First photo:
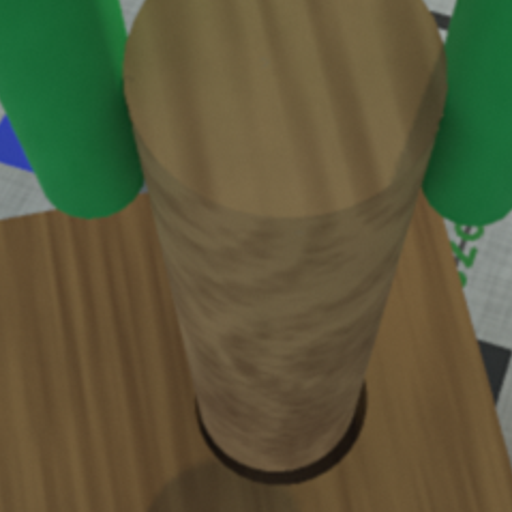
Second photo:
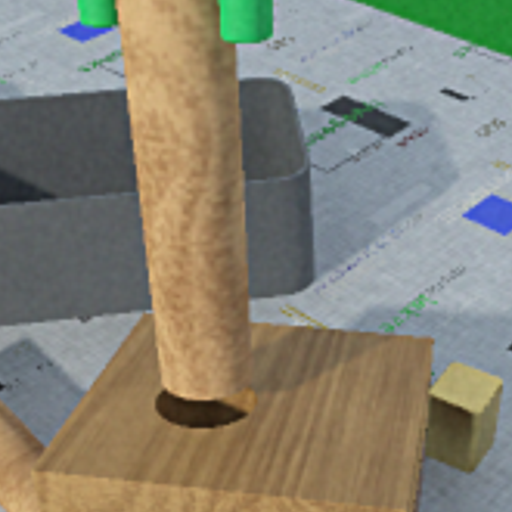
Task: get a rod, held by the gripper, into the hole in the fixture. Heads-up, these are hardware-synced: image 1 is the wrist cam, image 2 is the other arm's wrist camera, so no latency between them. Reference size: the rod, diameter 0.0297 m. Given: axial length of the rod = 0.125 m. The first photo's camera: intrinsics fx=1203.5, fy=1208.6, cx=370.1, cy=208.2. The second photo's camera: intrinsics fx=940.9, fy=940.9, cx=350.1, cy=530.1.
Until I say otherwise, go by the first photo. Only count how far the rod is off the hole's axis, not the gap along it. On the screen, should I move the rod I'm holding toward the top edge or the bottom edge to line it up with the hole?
top
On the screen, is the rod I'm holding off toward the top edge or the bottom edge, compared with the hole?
bottom
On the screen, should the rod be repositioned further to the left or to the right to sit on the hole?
It should be repositioned further to the right.
